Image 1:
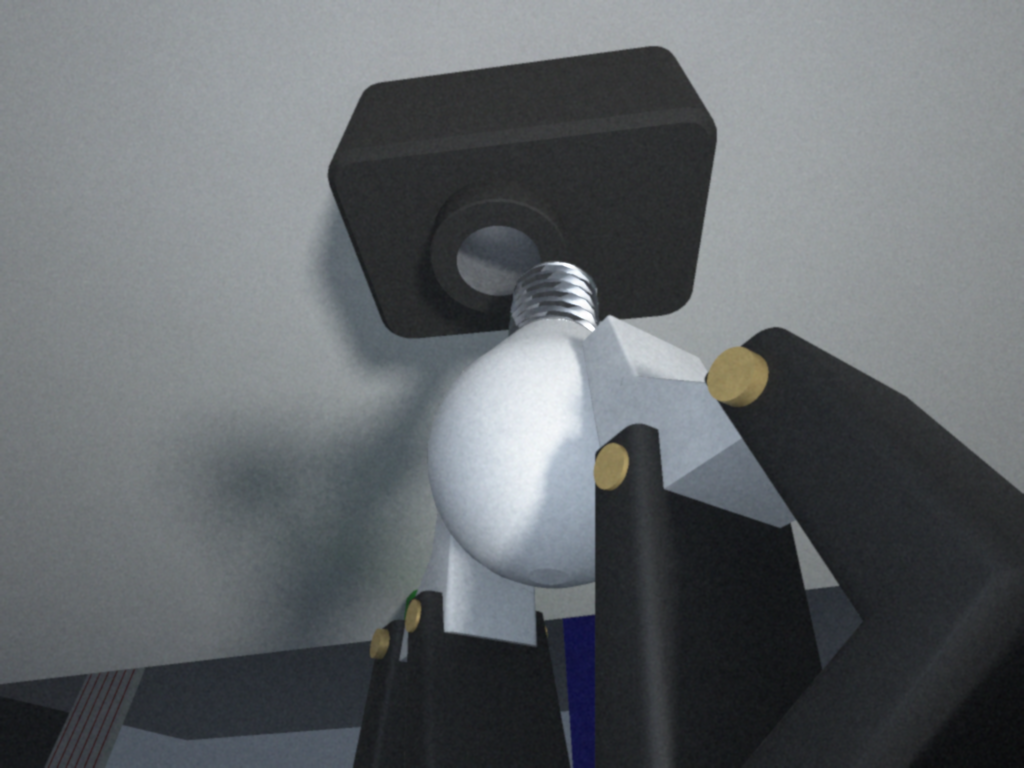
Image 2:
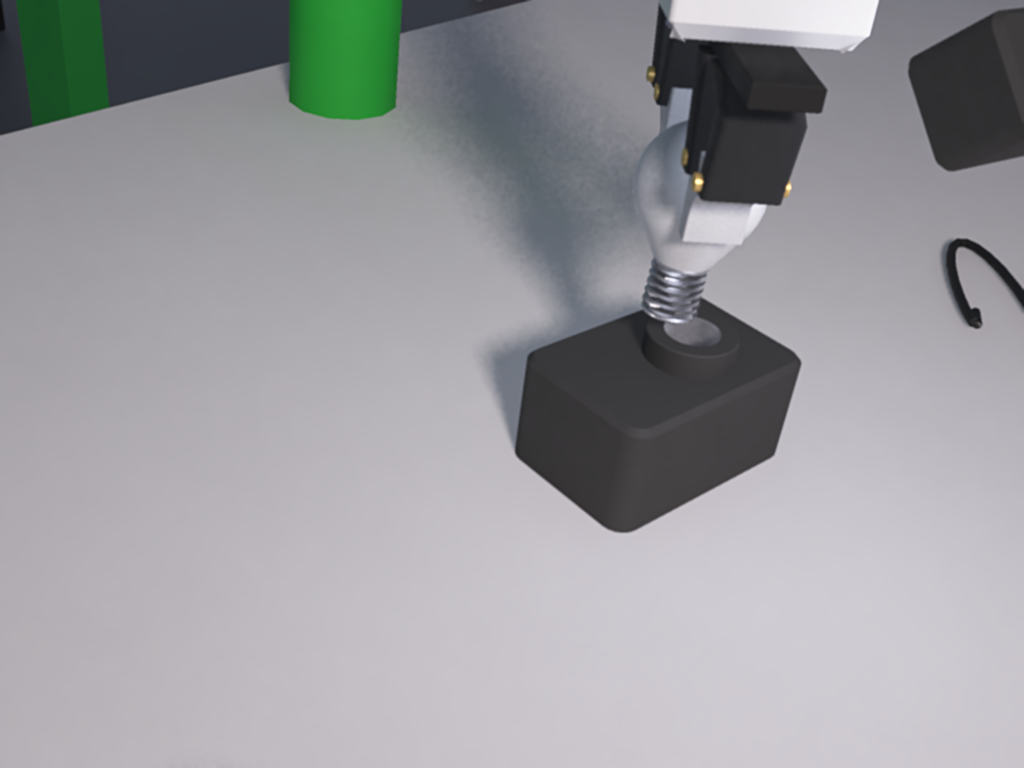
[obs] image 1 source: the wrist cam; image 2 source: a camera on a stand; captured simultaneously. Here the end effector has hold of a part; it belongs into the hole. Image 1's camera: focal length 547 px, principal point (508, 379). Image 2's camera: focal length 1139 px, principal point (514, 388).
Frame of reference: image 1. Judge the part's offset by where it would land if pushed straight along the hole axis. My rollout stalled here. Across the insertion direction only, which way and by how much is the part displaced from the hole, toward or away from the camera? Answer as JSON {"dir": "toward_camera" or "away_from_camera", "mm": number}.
{"dir": "away_from_camera", "mm": 1.6}

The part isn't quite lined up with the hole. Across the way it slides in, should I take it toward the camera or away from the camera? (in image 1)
toward

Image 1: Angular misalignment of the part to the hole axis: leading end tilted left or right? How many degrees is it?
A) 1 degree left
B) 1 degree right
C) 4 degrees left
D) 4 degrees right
D

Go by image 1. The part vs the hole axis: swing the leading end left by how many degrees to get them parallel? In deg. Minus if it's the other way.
4

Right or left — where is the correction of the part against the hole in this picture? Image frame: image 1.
Left

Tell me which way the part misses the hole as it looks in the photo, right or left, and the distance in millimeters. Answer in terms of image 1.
Right, 11.2 millimeters
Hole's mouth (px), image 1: (498, 262)
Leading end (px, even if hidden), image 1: (554, 293)
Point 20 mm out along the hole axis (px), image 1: (497, 327)
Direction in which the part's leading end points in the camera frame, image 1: [0.07, -0.74, 0.66]
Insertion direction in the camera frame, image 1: [0.00, -0.74, 0.67]
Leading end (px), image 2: (668, 311)
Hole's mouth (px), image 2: (692, 330)
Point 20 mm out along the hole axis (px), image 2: (706, 272)
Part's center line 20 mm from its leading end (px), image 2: (684, 249)
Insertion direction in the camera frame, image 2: [-0.11, 0.82, 0.56]
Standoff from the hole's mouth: 9.1 mm
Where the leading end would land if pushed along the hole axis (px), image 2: (662, 337)
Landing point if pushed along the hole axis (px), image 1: (552, 266)

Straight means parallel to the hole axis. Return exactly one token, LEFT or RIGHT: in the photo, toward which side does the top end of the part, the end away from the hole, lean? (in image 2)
RIGHT

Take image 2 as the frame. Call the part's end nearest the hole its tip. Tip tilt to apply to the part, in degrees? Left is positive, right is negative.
-3°
